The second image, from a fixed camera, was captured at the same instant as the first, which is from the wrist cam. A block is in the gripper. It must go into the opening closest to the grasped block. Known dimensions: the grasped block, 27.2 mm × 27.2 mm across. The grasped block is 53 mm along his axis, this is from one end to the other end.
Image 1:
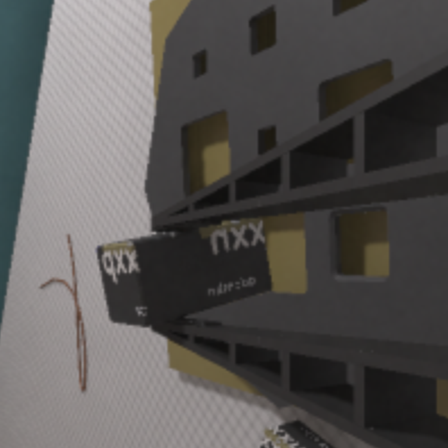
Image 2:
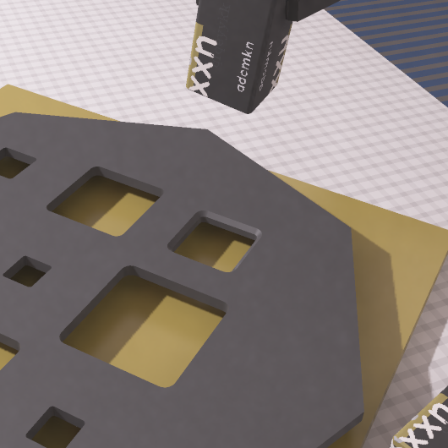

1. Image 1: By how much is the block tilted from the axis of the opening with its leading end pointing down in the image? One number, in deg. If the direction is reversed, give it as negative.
-7.6

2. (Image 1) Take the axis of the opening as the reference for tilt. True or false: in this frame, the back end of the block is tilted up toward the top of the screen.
False

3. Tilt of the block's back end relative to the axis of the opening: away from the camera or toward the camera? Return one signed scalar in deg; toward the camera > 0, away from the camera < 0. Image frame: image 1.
-0.4

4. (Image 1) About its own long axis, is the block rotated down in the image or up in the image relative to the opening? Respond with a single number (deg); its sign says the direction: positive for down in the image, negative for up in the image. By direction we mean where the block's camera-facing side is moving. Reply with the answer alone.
-1.6

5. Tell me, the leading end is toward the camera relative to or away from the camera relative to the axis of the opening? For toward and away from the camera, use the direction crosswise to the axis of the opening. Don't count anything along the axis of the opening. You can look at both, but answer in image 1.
toward

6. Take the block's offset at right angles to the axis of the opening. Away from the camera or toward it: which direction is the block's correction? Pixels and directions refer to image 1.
Away from the camera.
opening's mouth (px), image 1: x=357, y=244
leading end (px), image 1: x=244, y=254
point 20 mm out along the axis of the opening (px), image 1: x=326, y=247
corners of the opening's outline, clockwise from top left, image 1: x=331, y=214, x=384, y=209, x=386, y=277, x=333, y=275
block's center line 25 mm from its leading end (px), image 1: x=189, y=267
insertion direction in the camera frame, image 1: [0.86, -0.08, 0.50]
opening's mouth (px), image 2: x=215, y=239
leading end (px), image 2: x=232, y=86
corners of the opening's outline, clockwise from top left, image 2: x=202, y=211, x=259, y=232, x=229, y=270, x=169, y=247
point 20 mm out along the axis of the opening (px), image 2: x=217, y=202
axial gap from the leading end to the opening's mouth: 70.8 mm
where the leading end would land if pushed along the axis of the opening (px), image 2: x=223, y=231
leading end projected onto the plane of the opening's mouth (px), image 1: x=370, y=245
